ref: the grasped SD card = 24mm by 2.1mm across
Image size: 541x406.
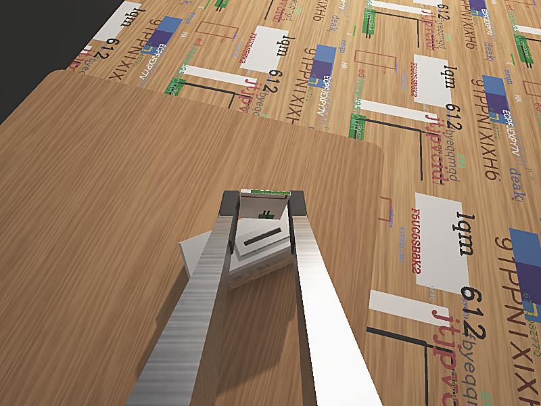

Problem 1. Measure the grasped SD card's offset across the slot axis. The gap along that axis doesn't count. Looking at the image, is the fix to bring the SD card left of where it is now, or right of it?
The fix is to bring it right.
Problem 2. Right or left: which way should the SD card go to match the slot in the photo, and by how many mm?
Right, 1.9 mm
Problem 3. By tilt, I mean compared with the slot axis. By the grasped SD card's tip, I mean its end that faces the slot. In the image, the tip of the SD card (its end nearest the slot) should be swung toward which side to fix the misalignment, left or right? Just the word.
right
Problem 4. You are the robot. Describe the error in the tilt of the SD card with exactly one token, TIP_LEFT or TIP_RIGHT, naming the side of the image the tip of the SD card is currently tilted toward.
TIP_LEFT
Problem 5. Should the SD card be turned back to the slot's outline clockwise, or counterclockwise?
counterclockwise
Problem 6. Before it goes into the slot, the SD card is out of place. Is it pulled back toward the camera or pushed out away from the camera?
Pushed out
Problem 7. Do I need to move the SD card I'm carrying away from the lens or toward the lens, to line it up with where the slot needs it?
I need to move it toward the lens.
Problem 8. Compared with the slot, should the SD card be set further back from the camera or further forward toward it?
Further forward
